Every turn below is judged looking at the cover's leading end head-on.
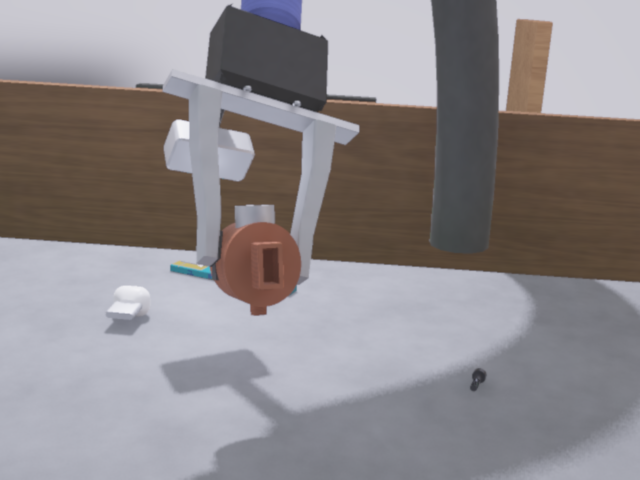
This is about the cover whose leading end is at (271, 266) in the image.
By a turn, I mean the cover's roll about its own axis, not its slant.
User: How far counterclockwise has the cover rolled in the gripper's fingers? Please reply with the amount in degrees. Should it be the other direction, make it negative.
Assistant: 15
